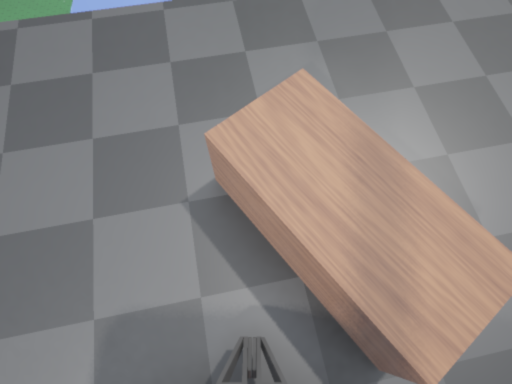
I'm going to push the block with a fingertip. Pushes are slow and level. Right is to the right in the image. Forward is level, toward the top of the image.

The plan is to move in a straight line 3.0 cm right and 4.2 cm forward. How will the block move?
It slides along with almost no turn.
